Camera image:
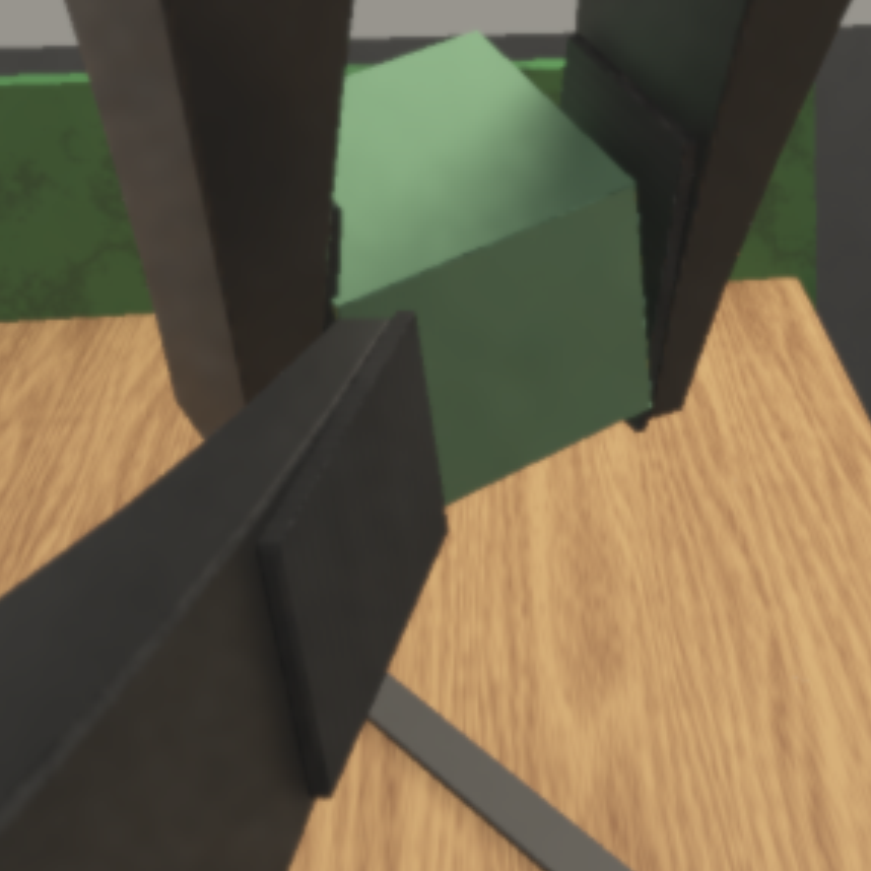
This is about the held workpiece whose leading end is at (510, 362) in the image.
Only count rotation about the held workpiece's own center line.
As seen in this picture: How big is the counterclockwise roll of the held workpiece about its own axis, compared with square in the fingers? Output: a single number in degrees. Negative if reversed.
12.7
